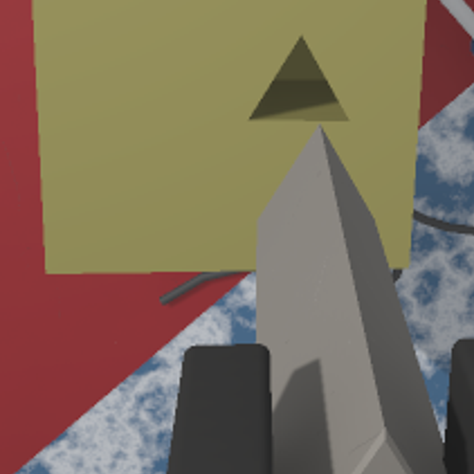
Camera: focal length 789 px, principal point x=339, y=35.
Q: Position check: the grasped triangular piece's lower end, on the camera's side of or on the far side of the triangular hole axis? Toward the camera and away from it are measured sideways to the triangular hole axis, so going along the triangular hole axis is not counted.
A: camera's side
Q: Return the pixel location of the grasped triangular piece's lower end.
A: x=317, y=187
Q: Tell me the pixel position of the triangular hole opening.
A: x=299, y=92
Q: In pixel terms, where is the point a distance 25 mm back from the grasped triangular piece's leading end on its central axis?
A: x=328, y=254
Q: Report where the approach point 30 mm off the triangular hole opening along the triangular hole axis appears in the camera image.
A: x=306, y=132
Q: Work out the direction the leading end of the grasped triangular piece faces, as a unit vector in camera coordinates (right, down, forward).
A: [-0.10, -0.23, 0.97]
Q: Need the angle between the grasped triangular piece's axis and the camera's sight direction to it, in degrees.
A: 24
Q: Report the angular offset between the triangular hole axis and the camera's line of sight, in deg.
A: 18
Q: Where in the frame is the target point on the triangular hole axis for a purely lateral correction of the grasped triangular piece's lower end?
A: x=317, y=194
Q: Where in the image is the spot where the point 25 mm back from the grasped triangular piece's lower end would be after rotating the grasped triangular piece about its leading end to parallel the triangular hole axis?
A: x=329, y=254
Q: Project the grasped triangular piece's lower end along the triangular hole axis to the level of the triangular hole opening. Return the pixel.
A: x=299, y=87
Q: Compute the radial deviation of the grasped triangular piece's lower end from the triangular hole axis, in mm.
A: 1.4
